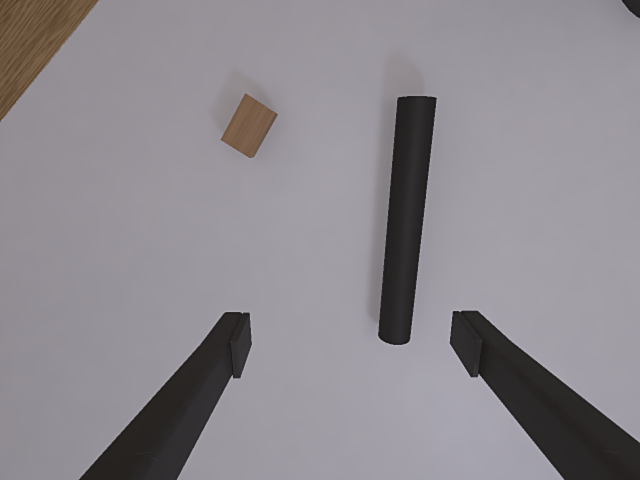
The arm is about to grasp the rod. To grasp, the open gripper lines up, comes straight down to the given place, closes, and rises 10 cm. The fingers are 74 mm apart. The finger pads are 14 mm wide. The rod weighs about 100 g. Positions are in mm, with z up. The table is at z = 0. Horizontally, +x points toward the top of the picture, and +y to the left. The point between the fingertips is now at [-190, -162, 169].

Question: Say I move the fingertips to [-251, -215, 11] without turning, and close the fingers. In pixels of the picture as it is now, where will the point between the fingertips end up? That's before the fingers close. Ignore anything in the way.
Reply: [396, 298]

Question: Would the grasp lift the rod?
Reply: Yes

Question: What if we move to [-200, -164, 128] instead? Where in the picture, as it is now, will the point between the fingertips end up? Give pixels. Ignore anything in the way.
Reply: [348, 304]

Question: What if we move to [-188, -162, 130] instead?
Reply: [344, 283]

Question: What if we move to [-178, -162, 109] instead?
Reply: [342, 250]

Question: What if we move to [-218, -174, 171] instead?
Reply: [380, 397]
